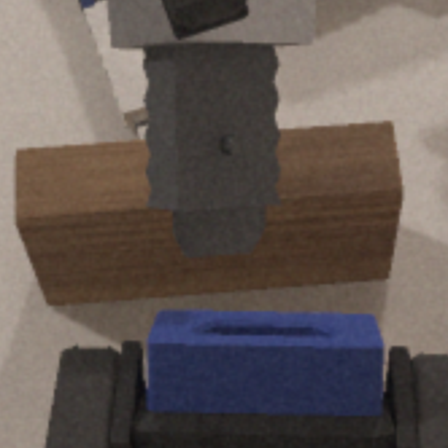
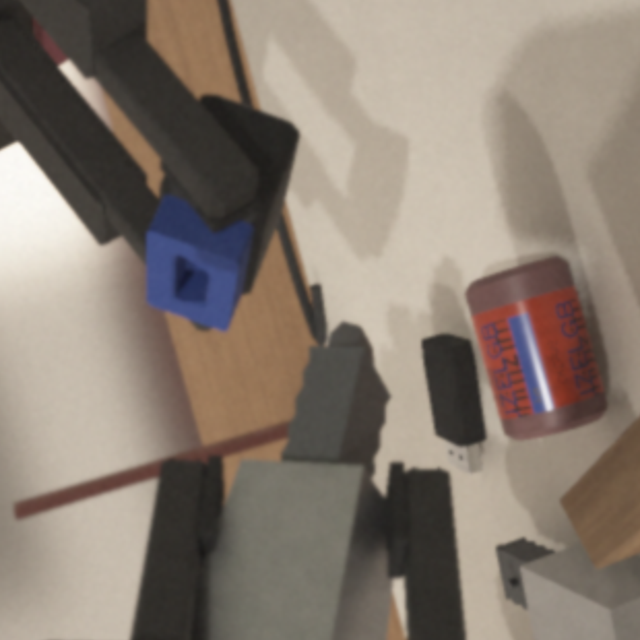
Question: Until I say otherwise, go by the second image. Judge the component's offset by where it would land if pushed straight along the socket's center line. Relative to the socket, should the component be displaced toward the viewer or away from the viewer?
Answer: Away from the viewer

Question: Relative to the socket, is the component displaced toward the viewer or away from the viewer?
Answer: Toward the viewer

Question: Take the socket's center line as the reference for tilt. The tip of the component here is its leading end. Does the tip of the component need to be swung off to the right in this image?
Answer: Yes.

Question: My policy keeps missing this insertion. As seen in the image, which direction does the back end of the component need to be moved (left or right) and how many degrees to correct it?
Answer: Left, 4 degrees

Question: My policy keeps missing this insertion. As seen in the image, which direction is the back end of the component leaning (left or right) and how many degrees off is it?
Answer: Right, 4 degrees

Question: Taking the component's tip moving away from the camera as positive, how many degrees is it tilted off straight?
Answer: 2°

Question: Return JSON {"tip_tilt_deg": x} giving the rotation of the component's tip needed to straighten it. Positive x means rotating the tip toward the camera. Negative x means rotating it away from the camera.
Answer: {"tip_tilt_deg": 2}

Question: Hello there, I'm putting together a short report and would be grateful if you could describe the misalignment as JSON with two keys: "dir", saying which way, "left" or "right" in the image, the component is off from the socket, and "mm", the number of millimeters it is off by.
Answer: {"dir": "right", "mm": 30.9}

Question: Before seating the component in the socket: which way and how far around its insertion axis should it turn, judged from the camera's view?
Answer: clockwise 30°

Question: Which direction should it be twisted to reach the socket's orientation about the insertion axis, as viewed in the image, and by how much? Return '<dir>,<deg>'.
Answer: clockwise,30
